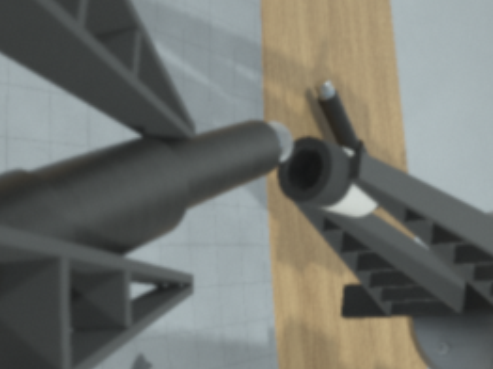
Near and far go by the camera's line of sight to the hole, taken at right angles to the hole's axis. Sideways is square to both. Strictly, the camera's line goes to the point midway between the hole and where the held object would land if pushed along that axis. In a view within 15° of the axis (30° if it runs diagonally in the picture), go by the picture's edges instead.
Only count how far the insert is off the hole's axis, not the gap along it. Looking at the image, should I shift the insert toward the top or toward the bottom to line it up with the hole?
Shift it toward the bottom of the image.

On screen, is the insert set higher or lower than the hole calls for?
higher

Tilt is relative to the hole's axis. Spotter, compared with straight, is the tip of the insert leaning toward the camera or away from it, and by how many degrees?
Away from the camera, 17.4°

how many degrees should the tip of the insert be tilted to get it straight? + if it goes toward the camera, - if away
+17.4°

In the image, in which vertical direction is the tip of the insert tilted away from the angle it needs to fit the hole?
Up

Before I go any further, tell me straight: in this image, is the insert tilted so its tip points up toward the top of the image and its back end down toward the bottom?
Yes
